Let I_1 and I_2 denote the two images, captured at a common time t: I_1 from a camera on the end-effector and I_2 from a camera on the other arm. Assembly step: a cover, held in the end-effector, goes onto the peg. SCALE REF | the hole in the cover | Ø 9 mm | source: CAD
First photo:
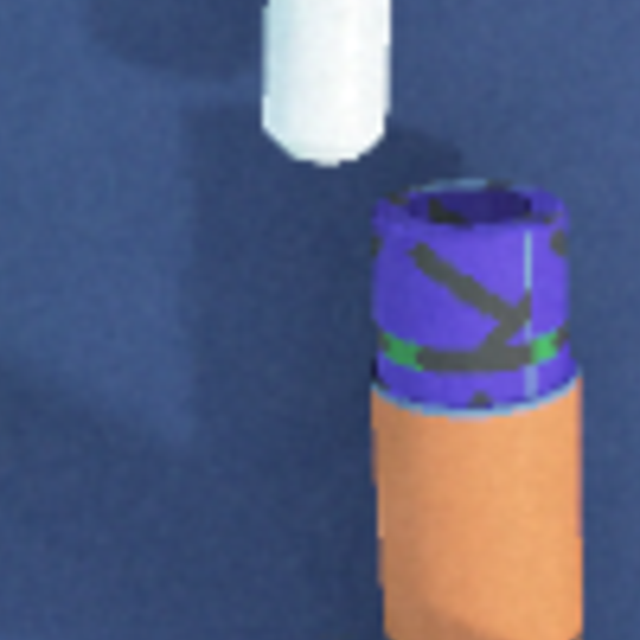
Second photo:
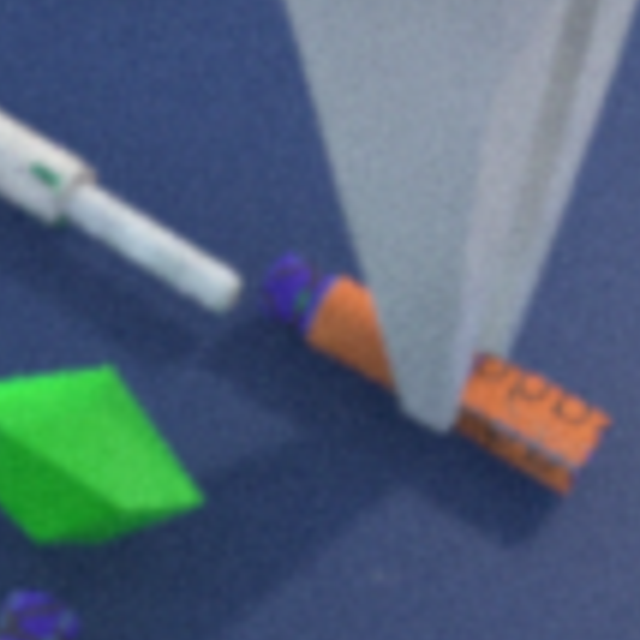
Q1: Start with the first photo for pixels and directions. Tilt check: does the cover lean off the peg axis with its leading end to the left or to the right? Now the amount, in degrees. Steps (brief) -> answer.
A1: Leading end at (468, 206)
30 mm back along its center line: (481, 583)
If it were straight, that would be at (449, 584)
The difference has a component of 32.1 px to the right
At about 13.45 px/mm, that's 32.1 / 13.45 = 2.4 mm
Its back end leans asin(2.4 / 30) = 5° that way, so its leading end points to the left
Final answer: Left, 5°
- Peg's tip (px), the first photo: (323, 152)
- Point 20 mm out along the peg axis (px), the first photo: (315, 419)
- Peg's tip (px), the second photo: (232, 298)
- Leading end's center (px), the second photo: (275, 282)
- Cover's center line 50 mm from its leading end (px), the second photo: (485, 398)
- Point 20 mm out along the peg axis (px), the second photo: (311, 347)
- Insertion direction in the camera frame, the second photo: [-0.72, -0.51, 0.48]
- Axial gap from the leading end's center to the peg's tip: 3.5 mm
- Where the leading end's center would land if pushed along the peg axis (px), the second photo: (262, 274)
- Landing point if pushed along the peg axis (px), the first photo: (470, 157)
